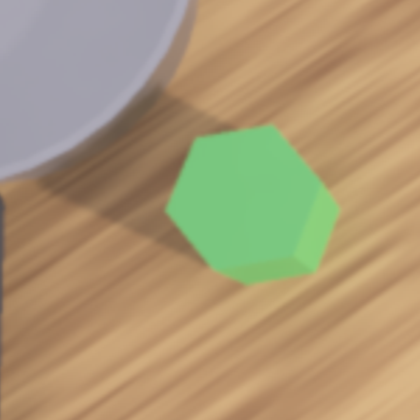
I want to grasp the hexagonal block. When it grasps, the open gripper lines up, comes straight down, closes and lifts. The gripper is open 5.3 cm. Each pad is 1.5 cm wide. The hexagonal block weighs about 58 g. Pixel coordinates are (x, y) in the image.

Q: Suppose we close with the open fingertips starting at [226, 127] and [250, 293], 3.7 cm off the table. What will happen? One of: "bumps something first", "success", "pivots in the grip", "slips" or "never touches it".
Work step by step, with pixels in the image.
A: Way in: clear.
The fingers overlap it by 0.6 cm from their tips.
Width at the pads: 4.1 cm
Once gripped, the pads press on it head-on.
Weight: about 58 g
Center of mass: [259, 209], 0.3 cm horizontally from the middle of where it's gripped
The pads can hold that.
Answer: success
